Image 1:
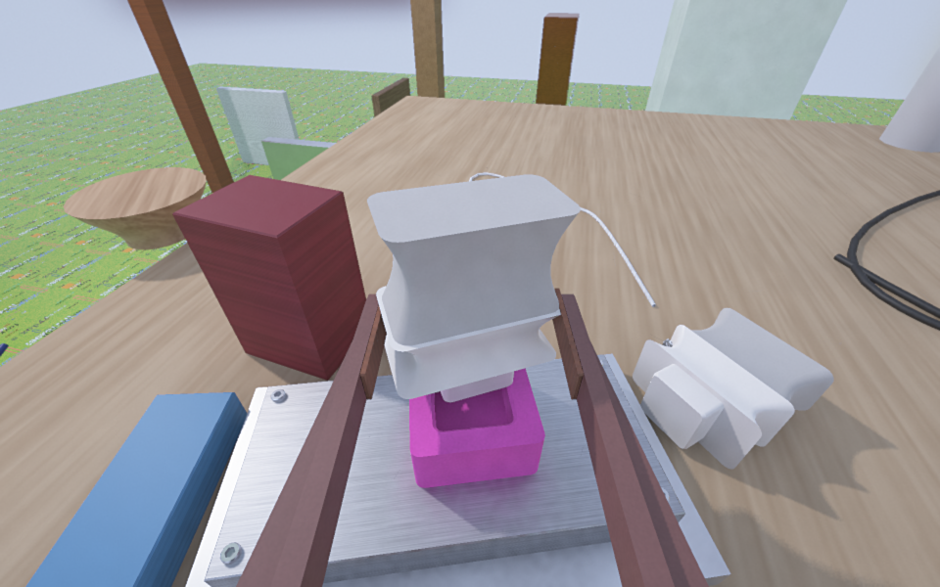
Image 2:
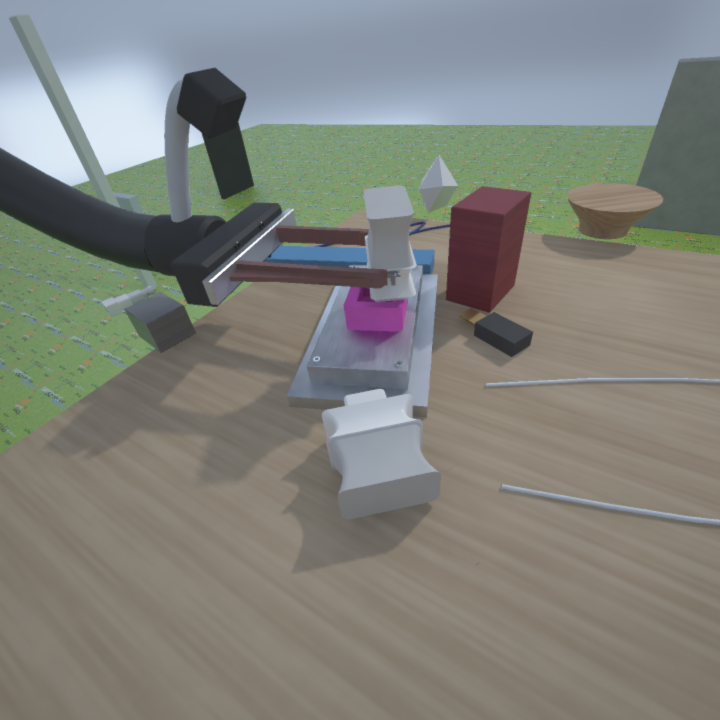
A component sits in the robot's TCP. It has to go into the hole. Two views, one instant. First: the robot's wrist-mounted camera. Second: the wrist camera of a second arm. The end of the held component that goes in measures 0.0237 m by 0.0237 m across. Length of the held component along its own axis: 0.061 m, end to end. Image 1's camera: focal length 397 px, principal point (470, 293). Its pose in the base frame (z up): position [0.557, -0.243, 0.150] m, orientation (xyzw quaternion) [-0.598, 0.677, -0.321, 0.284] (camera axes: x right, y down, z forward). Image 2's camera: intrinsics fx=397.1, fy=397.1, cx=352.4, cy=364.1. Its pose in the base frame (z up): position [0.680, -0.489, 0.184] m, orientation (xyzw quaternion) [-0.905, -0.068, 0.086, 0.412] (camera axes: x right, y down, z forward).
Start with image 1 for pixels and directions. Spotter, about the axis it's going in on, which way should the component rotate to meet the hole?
Clockwise

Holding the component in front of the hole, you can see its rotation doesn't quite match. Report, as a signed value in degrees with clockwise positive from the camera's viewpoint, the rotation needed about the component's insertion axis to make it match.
+13 degrees

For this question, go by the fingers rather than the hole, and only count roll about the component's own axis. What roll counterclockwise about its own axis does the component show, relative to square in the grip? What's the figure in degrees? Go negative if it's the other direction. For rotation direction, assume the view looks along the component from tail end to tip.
20

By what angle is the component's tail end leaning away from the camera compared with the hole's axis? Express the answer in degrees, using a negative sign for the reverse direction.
1

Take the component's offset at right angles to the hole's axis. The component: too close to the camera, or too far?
Too far

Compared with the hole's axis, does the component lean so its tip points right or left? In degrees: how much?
Left, 1°
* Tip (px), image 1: (468, 368)
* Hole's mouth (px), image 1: (471, 392)
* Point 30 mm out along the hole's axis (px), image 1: (471, 325)
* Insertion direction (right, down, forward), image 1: [0.00, 0.77, 0.63]
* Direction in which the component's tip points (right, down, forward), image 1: [-0.02, 0.78, 0.62]
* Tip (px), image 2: (390, 291)
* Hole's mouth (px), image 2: (376, 291)
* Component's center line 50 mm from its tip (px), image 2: (387, 219)
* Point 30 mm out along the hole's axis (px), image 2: (373, 250)
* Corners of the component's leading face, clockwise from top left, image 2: (373, 284), (404, 281), (409, 298), (375, 302)
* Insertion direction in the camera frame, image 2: [0.10, 0.76, 0.65]
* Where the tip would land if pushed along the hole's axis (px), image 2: (390, 292)
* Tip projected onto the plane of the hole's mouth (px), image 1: (468, 369)

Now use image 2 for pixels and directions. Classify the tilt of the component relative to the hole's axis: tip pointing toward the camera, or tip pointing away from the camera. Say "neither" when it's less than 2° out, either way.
neither

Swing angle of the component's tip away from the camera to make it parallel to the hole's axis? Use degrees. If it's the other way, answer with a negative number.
-1
